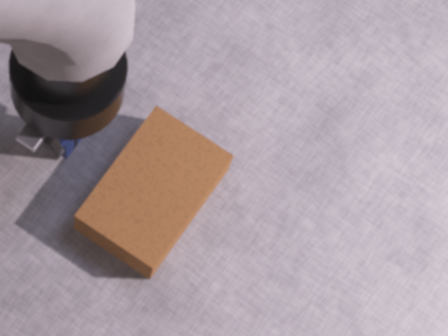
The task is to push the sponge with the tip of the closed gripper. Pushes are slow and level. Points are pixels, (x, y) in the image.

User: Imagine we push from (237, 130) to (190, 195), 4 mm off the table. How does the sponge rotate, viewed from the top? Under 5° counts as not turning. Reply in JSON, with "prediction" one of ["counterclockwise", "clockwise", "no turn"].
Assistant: {"prediction": "clockwise"}
